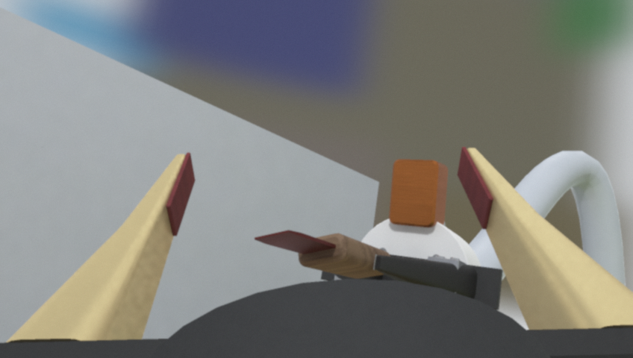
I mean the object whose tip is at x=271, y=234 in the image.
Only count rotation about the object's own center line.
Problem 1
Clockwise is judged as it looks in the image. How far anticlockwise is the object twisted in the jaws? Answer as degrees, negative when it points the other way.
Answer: 17
